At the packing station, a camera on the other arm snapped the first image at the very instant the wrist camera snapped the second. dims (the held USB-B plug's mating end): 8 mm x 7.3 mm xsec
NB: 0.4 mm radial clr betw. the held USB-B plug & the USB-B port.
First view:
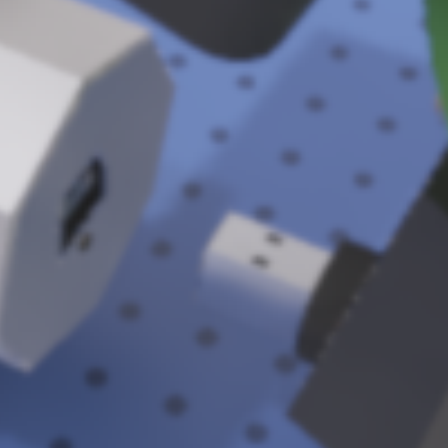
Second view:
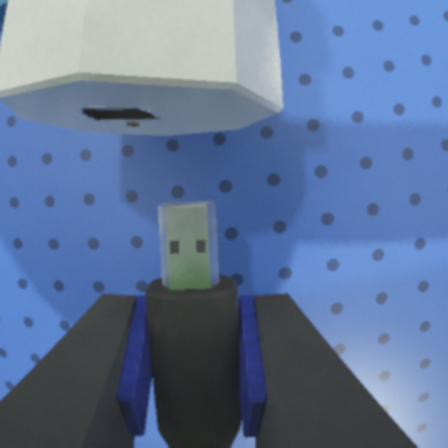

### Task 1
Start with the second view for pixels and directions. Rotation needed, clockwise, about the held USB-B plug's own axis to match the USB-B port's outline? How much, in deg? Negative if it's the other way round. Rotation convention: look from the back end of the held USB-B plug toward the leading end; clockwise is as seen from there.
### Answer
-6.2
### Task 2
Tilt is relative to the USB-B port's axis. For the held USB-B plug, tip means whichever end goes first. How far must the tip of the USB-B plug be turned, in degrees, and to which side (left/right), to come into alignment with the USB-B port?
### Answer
2.7 degrees, right
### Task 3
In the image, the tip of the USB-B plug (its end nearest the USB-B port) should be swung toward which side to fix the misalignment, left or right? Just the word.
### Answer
right
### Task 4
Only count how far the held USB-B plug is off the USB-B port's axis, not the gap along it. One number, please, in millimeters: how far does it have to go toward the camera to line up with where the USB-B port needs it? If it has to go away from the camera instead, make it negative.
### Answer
+8.0 mm
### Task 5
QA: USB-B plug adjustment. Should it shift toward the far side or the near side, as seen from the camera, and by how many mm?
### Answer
Near side, 8.0 mm
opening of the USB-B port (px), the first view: (82, 200)
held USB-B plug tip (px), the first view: (213, 252)
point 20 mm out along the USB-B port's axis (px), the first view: (261, 278)
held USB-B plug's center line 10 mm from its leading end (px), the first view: (300, 288)
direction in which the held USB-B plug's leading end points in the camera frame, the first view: [-0.91, -0.35, 0.22]
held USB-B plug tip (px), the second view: (186, 203)
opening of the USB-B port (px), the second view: (117, 113)
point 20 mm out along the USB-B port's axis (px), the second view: (115, 274)
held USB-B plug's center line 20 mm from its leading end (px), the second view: (193, 332)
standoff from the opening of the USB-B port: 11.3 mm
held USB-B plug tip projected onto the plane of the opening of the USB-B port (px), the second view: (186, 125)
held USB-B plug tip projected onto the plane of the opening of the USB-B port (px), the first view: (119, 211)
